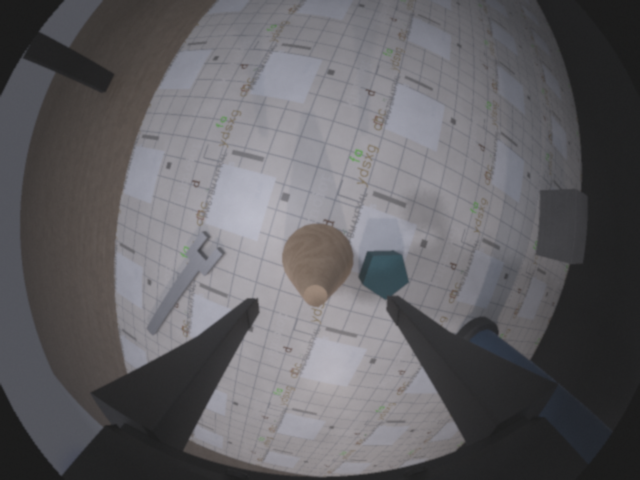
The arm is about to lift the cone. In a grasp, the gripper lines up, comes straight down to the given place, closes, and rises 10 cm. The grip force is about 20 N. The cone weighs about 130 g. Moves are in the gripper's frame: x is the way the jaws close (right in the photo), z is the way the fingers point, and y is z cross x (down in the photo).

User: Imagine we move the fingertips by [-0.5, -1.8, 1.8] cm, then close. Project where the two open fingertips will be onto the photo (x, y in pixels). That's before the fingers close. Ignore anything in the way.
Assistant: [257, 272] and [374, 270]

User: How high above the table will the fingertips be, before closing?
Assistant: 8.7 cm

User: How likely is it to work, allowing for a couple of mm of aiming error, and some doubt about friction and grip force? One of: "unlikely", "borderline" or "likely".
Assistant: borderline
